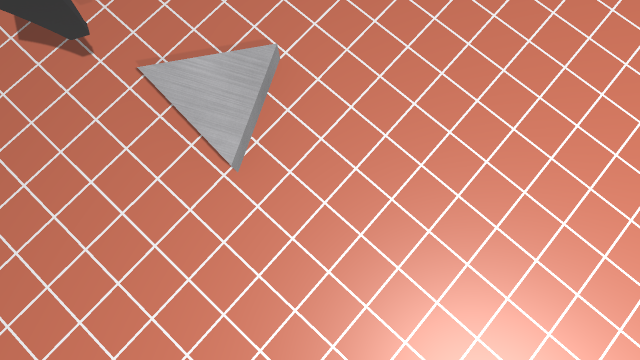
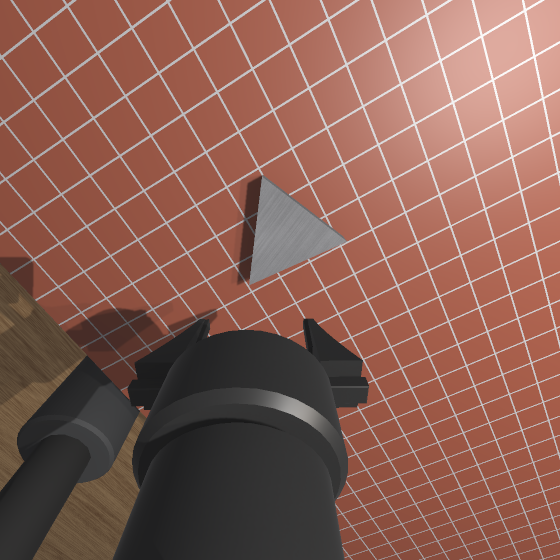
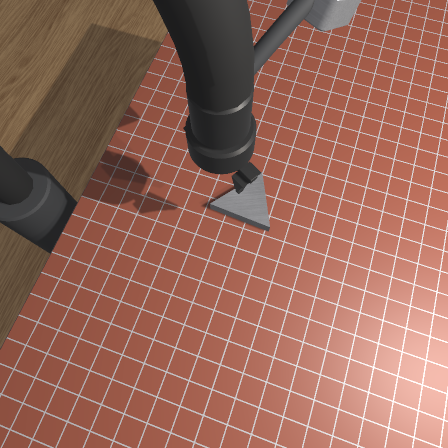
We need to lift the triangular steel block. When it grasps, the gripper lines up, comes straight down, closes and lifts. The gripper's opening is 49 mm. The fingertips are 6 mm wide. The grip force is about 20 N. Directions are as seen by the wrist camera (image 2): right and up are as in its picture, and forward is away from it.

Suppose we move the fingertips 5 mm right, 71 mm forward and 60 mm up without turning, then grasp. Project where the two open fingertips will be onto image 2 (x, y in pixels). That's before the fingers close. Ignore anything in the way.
[236, 230] and [302, 230]

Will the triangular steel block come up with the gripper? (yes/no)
no
